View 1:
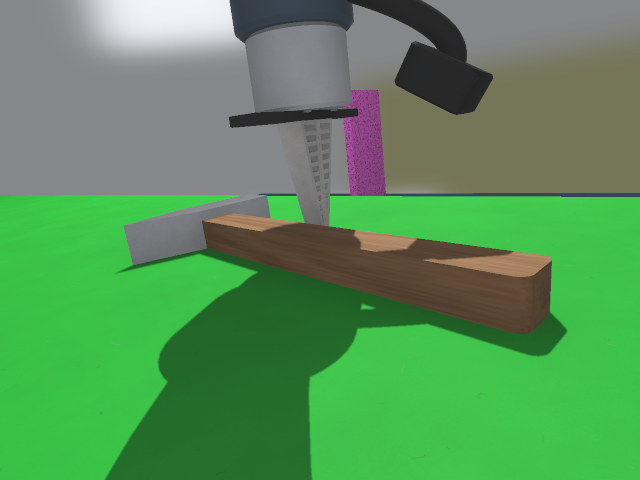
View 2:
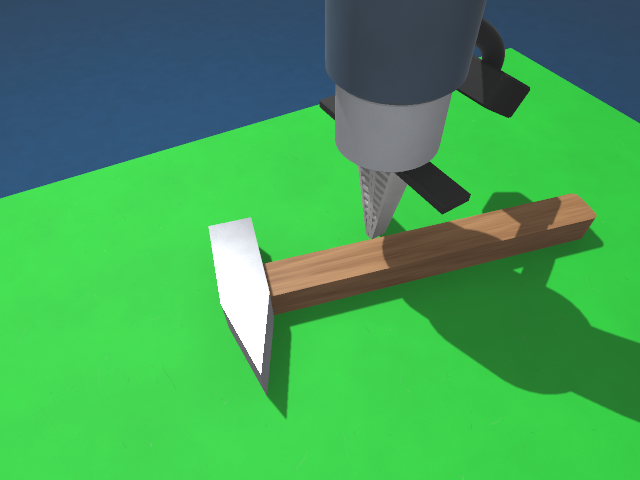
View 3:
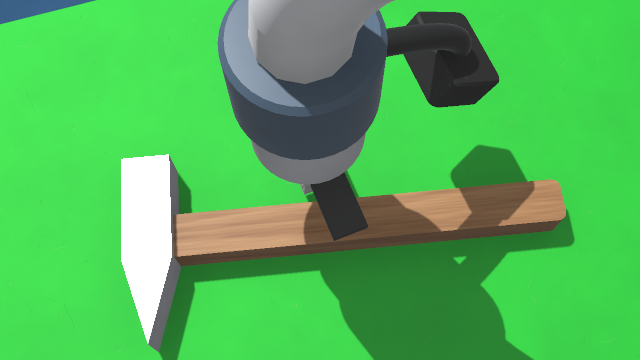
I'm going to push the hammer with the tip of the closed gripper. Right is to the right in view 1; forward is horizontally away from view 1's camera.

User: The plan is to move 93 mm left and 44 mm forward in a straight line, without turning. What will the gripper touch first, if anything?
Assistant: The hammer
